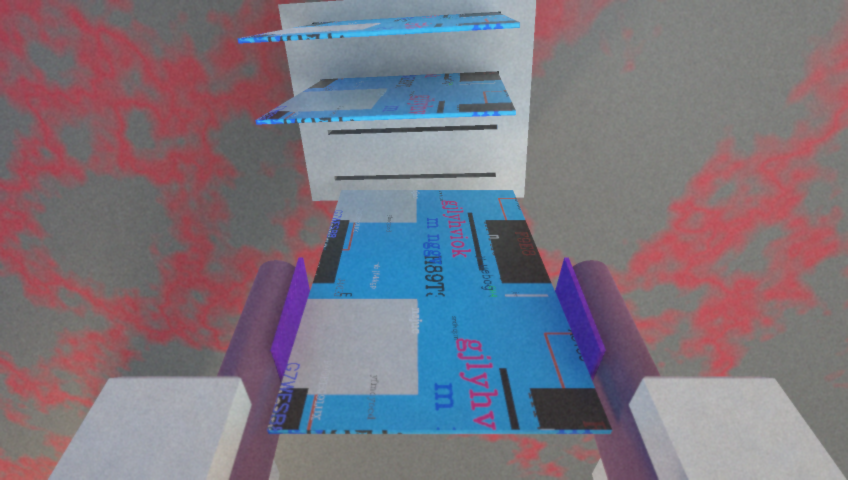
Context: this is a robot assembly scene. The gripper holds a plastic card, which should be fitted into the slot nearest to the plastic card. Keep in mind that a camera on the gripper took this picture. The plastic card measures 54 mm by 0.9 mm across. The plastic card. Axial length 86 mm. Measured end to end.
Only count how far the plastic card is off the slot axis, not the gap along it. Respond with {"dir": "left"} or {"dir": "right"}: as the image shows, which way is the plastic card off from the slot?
{"dir": "right"}
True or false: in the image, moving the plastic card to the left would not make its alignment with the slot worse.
True
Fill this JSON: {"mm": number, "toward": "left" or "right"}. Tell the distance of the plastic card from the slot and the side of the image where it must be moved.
{"mm": 5.3, "toward": "left"}
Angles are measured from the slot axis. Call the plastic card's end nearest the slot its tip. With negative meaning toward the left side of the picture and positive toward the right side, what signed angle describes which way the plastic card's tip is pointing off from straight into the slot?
-6°
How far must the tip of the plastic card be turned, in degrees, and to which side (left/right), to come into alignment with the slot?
6 degrees, right
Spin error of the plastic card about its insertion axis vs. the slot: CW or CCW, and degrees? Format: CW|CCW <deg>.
CW 3
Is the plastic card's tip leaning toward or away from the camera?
It's leaning toward the camera.
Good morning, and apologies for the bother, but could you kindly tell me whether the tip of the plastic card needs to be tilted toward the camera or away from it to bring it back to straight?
Away
